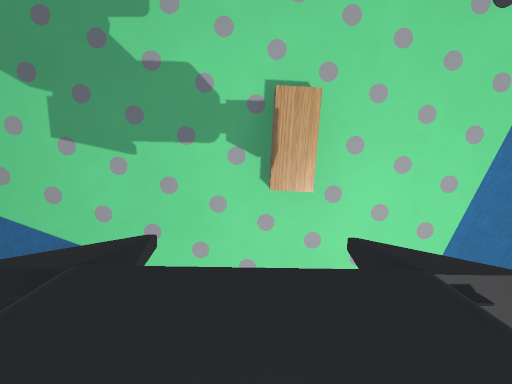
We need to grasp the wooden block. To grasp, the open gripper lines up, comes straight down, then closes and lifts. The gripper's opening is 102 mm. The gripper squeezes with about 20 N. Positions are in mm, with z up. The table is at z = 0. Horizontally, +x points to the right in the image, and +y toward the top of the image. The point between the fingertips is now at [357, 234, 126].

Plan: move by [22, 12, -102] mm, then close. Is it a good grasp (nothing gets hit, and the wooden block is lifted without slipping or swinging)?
No

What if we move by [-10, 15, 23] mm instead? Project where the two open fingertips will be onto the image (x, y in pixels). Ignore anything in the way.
[112, 226] and [346, 230]

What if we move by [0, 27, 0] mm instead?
[153, 191] and [350, 194]
